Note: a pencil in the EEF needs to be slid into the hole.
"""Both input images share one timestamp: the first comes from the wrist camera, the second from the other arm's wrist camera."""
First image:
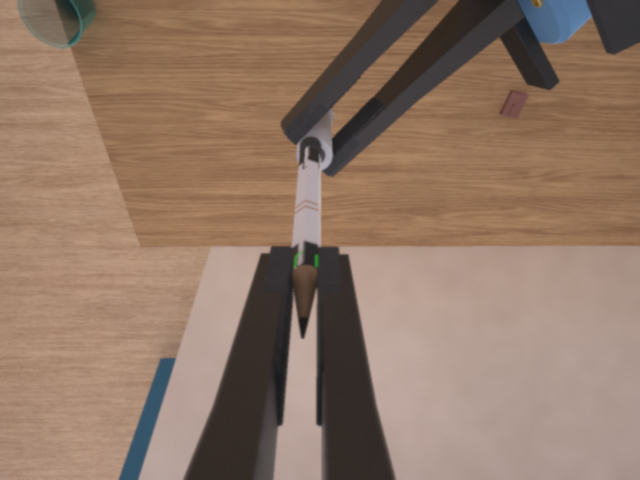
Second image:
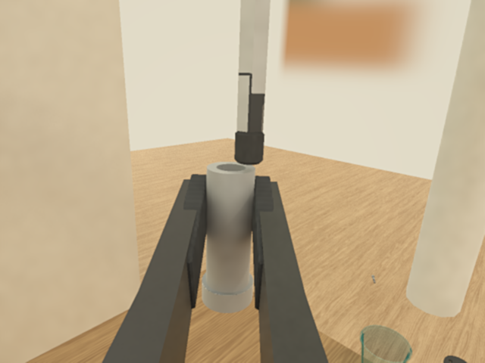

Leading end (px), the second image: (248, 162)
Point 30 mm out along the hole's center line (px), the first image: (313, 193)
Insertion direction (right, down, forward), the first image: [-0.01, -0.64, 0.77]
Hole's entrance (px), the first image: (314, 155)

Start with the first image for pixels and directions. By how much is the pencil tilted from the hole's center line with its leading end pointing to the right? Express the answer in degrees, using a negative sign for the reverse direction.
0
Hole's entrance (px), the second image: (231, 167)

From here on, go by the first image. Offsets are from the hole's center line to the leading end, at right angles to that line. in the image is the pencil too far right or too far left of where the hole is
too far left
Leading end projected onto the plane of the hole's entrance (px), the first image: (310, 142)
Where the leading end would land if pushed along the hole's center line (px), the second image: (248, 170)
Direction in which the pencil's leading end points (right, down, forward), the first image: [-0.01, -0.64, 0.77]
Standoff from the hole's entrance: 2.6 mm
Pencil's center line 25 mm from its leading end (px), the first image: (309, 176)
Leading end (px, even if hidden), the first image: (310, 145)

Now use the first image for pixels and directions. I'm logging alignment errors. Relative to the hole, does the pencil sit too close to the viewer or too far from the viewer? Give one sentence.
It sits too close to the viewer.

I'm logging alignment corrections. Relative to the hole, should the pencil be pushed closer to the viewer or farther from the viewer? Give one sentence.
It should be pushed farther from the viewer.

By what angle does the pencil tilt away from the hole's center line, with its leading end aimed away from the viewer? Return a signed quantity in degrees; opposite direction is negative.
0

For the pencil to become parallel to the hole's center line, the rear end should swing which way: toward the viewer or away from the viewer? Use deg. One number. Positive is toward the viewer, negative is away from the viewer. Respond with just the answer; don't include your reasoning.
0
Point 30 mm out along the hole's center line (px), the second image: (234, 66)
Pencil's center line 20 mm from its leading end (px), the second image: (251, 94)
